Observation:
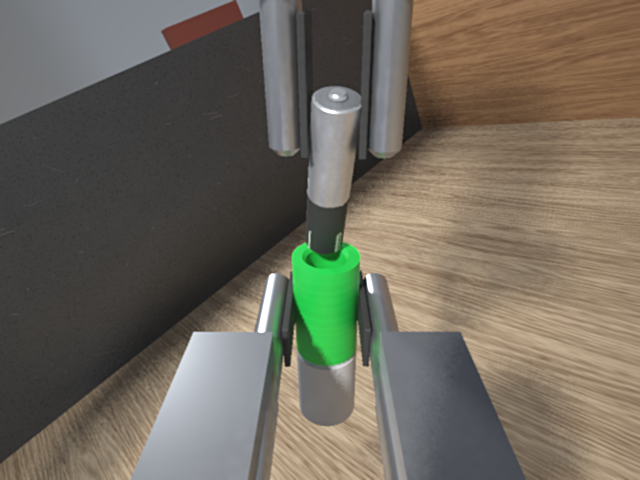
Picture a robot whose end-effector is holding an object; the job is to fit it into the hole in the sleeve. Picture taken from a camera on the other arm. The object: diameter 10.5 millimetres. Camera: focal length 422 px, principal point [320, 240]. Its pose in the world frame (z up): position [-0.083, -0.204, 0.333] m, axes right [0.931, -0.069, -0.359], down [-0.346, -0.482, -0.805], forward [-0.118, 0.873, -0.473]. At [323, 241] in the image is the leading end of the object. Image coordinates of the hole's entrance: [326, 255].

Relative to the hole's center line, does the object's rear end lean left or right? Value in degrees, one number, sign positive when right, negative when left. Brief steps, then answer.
Tip at [323, 241]
30 mm back along its center line: [332, 153]
If it were straight, that would be at [323, 135]
The difference has a component of 8.7 px right
At about 4.2 px/mm, that's 8.7 / 4.2 = 2.1 mm
Its rear end leans asin(2.1 / 30) = 4° that way, so its tip points left
Answer: 4
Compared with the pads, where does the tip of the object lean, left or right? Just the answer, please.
Left
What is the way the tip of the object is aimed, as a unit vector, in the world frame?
[-0.37, 0.33, -0.87]
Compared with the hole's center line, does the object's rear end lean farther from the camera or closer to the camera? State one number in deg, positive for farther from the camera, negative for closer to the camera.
-19
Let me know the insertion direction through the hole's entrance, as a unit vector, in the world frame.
[-0.35, 0.00, -0.94]
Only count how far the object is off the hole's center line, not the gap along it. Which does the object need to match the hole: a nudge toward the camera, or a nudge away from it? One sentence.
It needs a nudge toward the camera.
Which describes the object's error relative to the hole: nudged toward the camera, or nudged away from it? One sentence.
It's nudged away from the camera.
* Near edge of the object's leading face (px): [323, 254]
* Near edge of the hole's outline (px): [326, 267]
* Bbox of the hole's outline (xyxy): [305, 245, 346, 266]
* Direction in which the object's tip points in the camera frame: [-0.06, 0.67, 0.74]
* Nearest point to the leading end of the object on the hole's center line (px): [326, 250]
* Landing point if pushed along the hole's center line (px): [324, 246]
